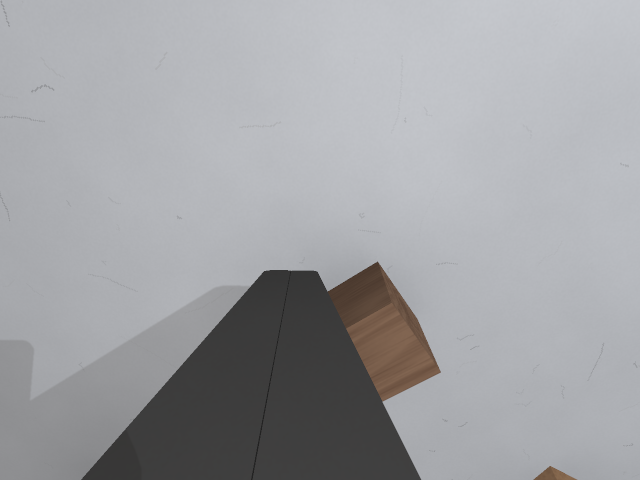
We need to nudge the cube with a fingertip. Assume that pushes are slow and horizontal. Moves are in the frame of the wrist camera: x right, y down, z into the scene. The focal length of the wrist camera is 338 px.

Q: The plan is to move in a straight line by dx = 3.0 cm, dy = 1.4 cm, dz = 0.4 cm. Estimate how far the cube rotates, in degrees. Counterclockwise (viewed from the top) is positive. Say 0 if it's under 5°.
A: -35

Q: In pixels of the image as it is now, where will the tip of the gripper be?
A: [396, 323]

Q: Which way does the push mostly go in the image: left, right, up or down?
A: right

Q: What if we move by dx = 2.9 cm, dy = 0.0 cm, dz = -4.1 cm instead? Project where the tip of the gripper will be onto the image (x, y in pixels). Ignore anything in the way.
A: [455, 303]
